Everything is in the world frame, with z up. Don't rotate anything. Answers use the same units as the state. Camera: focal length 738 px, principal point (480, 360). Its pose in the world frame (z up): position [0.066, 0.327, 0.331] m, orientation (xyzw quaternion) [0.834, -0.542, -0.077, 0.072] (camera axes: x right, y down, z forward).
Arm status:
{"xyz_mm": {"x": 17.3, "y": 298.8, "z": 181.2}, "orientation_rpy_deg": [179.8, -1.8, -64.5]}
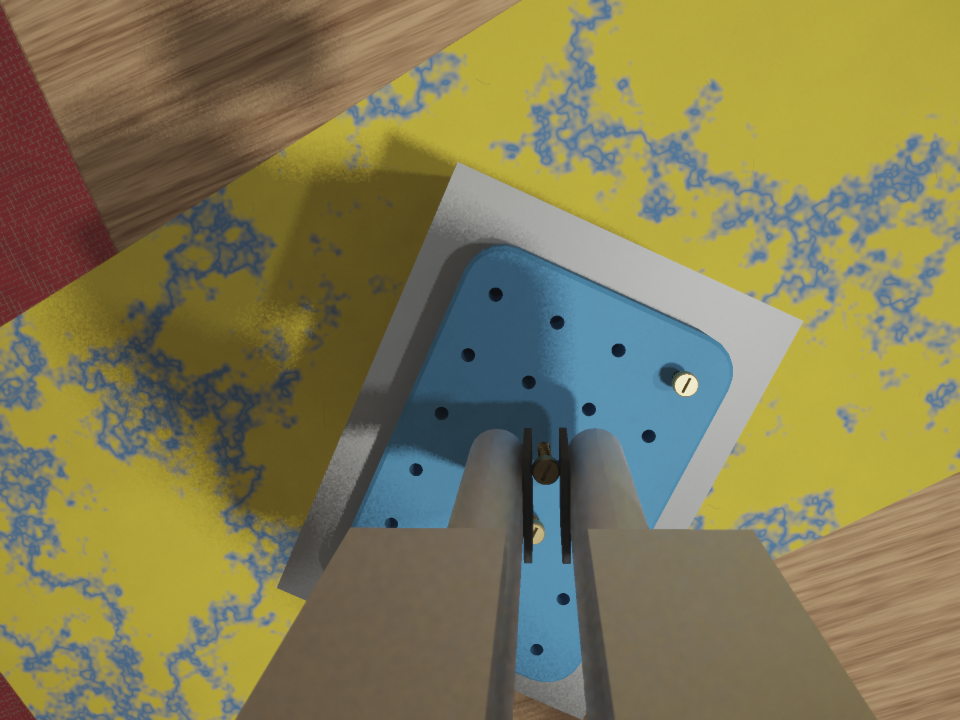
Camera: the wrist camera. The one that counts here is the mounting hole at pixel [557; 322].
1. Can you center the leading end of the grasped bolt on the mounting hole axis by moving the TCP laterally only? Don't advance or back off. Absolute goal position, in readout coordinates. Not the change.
{"x": 43.4, "y": 306.9, "z": 181.2}
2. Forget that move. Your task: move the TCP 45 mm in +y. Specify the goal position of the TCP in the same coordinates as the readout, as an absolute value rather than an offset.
{"x": 17.3, "y": 343.8, "z": 181.2}
